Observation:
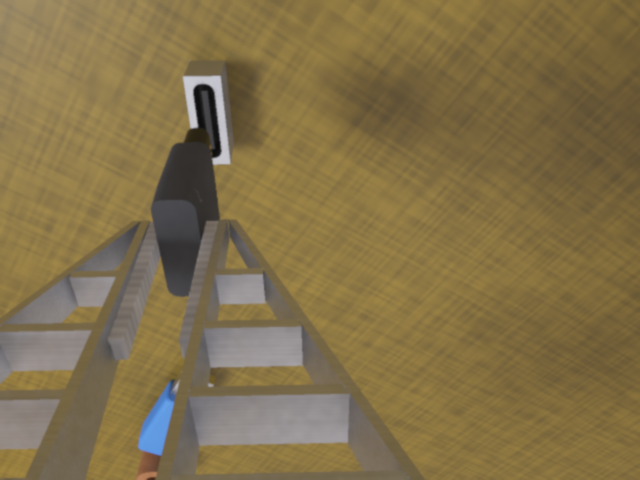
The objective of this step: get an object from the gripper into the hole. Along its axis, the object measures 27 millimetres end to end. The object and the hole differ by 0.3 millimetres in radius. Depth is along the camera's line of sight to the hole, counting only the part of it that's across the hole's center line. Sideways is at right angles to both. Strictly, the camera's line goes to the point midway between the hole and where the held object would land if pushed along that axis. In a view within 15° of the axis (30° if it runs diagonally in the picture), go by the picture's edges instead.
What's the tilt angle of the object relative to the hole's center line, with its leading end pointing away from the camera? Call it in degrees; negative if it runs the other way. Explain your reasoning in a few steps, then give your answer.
Leading end at [202, 170]
20 mm back along its center line: [187, 226]
If it were straight, that would be at [187, 226]
The difference has a component of 0.0 px farther from the camera
At about 4.38 px/mm, that's 0.0 / 4.38 = 0.0 mm
Its back end leans asin(0.0 / 20) = 0° that way
So: 0
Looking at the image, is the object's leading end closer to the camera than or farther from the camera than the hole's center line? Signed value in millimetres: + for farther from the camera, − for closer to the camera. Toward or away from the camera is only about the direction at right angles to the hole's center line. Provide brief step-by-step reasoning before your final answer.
Leading end at [202, 170], hole at [207, 122]
Gap along the axis ≈ 28.4 mm
Pushed straight in, it lands at [218, 111]
Its miss has a component of 14.1 px closer to the camera
Scale that way ≈ 3.64 px/mm
Offset = 14.1 / 3.64 = 3.9 mm
So: -3.9
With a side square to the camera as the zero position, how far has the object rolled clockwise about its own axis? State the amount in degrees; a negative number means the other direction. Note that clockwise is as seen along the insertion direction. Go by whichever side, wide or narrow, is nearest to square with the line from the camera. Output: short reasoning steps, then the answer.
Across its leading end, its midline runs from [191, 170] to [214, 169]
Square to the camera, that would run from [191, 166] to [214, 173]
So it's rolled about 20° counterclockwise
So: -20
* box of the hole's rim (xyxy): [192, 83, 221, 158]
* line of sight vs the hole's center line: 28°
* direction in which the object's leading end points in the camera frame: [-0.02, -0.60, 0.80]
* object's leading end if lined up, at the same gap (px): [190, 182]
